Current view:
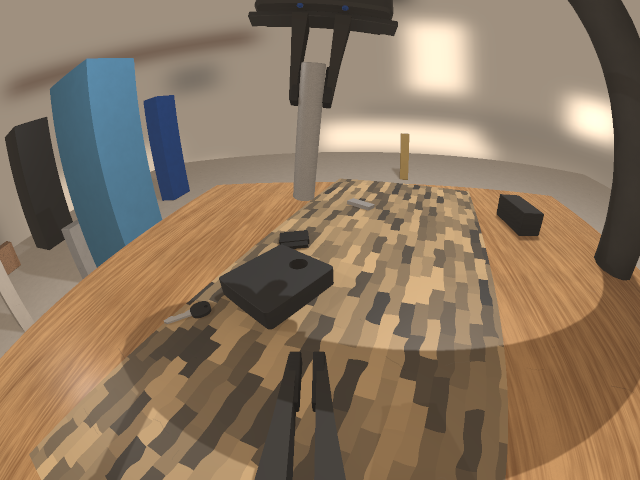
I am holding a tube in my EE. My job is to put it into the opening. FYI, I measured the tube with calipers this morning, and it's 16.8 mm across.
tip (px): (303, 196)
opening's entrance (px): (298, 263)
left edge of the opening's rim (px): (288, 264)
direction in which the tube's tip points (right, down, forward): [-0.09, 0.83, 0.55]
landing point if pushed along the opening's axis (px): (310, 267)
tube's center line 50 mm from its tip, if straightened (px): (298, 133)
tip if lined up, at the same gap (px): (290, 194)

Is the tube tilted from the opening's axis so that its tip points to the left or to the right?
left

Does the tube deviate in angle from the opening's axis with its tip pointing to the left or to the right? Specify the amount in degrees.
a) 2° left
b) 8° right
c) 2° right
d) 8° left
d

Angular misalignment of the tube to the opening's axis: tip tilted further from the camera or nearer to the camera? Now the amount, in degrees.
further, 7°

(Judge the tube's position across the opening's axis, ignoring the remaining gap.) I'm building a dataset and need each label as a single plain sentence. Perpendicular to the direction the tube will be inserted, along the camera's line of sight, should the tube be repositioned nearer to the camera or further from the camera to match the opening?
It should be repositioned further from the camera.

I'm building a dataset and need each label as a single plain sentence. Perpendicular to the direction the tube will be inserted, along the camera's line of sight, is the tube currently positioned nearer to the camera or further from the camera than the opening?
It is positioned nearer to the camera.

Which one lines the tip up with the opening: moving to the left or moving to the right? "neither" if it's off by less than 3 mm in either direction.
left
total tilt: 10°
